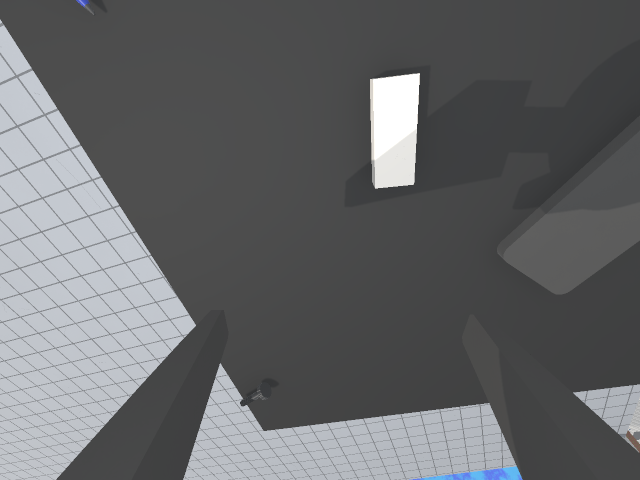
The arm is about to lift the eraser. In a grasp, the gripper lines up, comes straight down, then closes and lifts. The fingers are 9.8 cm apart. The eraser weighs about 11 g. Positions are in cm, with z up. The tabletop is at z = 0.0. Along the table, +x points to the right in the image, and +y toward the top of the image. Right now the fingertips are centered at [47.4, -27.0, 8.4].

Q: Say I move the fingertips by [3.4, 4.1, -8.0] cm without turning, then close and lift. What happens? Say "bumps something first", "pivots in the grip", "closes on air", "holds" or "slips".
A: holds
